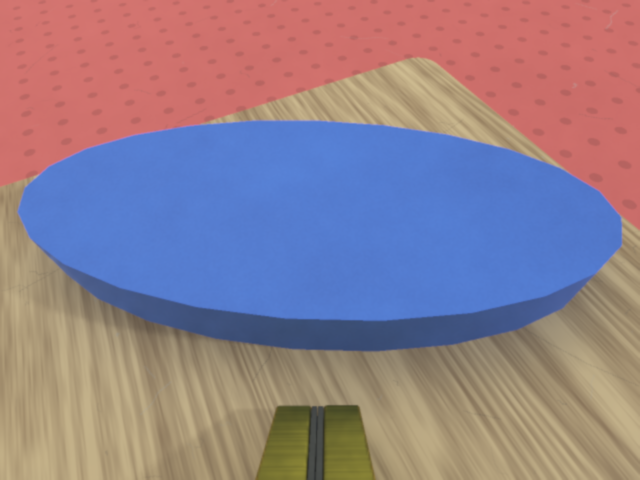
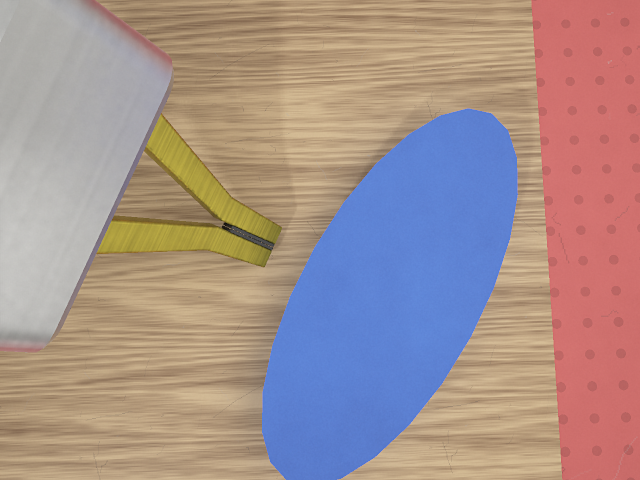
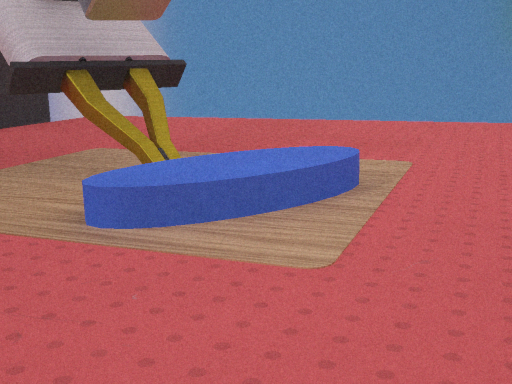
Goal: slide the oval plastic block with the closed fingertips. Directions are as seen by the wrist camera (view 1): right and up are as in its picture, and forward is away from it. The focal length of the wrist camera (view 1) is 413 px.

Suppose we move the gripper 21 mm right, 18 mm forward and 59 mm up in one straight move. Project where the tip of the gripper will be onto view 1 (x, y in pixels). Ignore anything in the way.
(393, 180)

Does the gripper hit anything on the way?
Yes.
